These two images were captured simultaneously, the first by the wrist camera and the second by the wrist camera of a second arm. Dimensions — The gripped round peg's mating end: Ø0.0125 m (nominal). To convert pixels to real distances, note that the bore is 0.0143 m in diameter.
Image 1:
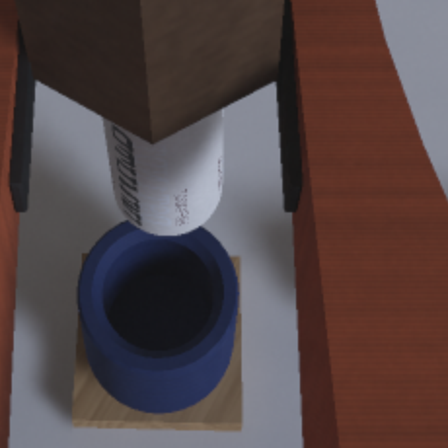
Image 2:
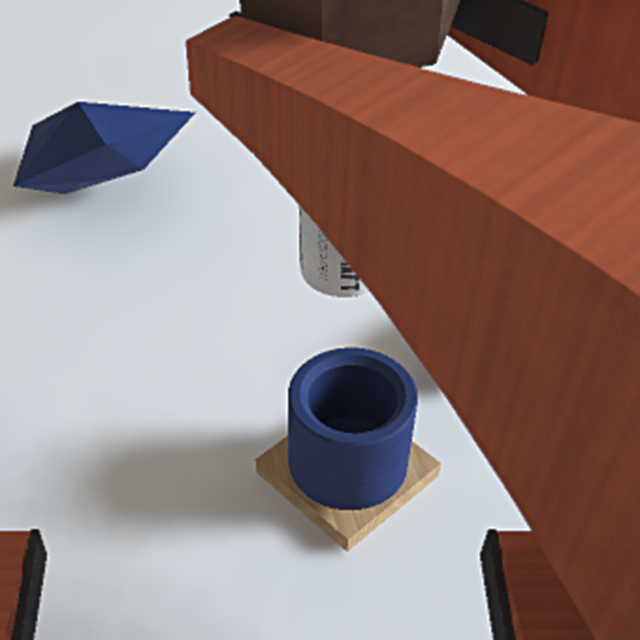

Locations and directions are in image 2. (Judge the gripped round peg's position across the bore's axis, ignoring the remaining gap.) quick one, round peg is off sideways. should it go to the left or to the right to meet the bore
to the right

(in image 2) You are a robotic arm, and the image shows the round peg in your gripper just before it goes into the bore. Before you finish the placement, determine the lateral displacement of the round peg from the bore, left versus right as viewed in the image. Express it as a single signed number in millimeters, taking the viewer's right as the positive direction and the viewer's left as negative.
-2.5 mm

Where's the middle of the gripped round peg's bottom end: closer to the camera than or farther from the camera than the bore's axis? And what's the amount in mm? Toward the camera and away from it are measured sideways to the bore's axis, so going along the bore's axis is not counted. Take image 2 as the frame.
3.9 mm farther

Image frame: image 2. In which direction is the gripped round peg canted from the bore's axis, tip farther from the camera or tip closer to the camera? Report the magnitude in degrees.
1° farther
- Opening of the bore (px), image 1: [157, 290]
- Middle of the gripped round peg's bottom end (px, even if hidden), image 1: [167, 186]
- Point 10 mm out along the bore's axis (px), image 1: [157, 261]
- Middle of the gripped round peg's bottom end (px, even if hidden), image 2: [343, 270]
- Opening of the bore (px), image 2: [352, 393]
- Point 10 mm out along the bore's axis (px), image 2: [356, 349]
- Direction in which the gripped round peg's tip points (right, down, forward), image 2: [0.04, 0.58, 0.81]
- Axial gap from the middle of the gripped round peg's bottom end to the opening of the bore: 21.8 mm
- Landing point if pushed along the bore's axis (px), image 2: [338, 373]
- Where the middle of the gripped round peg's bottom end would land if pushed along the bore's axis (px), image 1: [168, 255]
